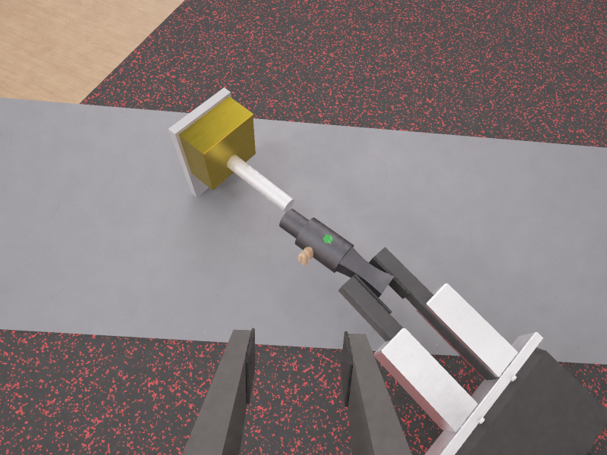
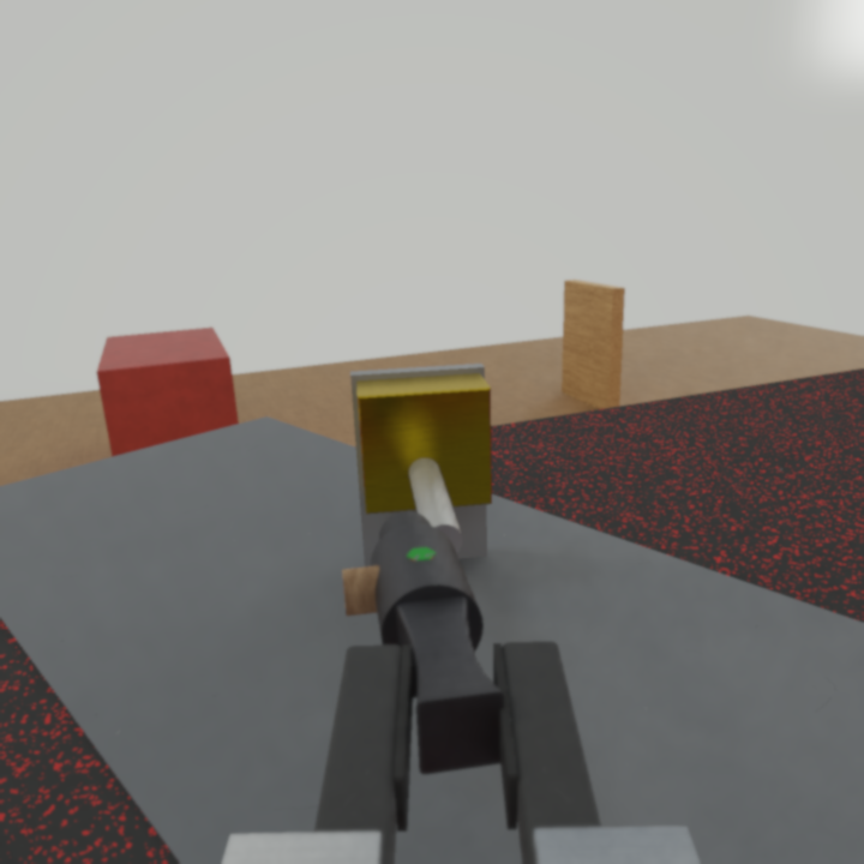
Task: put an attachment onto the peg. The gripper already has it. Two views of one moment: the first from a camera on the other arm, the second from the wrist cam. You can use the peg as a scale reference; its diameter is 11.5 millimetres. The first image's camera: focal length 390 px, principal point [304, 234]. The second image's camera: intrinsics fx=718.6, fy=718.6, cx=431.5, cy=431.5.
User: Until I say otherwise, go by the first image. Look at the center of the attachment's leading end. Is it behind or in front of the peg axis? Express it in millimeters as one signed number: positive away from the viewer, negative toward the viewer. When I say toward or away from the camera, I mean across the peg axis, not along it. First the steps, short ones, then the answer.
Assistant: The first image: leading end at [286, 217], peg at [289, 205]
The second image: leading end at [406, 536], peg at [443, 541]
Let g be the gap along the axis, d the offset away from the first image's camera, and s the offset downward in the first image
s ≈ 8.3 mm
In the first image it looks 3.5 mm out along the axis: 0.95 g + 0.3 d = 3.5
In the second image it looks -4.5 mm out along the axis: 0.46 g + 0.87 d + 0.17 s = -4.5
Solving: g = 7.0 mm, d = -10.5 mm
Answer: -10.5
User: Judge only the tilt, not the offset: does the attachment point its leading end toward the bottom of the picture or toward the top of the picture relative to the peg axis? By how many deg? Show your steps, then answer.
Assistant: Leading end at [286, 217]
50 mm back along its center line: [343, 258]
If it were straight, that would be at [341, 261]
The difference has a component of 3.3 px toward the top of the picture
At about 1.46 px/mm, that's 3.3 / 1.46 = 2.3 mm
Its back end leans asin(2.3 / 50) = 3° that way, so its leading end points toward the bottom of the picture
Answer: down, 3°
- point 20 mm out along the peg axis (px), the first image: [309, 221]
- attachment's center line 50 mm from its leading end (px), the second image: [432, 629]
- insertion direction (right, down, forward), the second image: [-0.11, -0.31, 0.95]
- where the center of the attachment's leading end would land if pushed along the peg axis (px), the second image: [404, 525]
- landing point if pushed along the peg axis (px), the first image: [278, 211]
